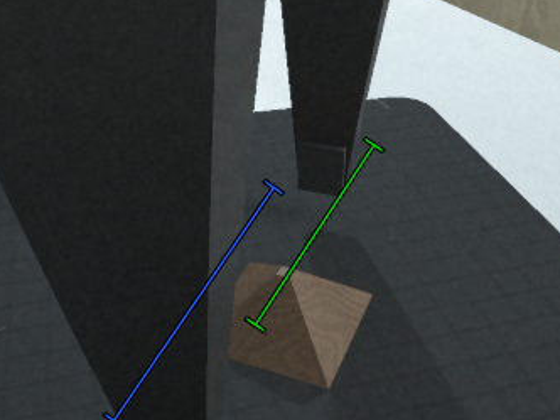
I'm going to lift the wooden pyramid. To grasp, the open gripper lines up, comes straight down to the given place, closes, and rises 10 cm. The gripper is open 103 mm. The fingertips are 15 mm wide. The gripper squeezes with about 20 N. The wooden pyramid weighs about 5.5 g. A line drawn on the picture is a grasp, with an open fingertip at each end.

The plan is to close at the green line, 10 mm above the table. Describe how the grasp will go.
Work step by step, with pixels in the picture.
Open fingertips: [255, 324] and [374, 145]
Way in: clear.
The fingers overlap it by 7 mm from their tips.
They meet a corner or a slope.
That's too steep for friction to hold.
Answer: It slips out of the fingers as they lift.
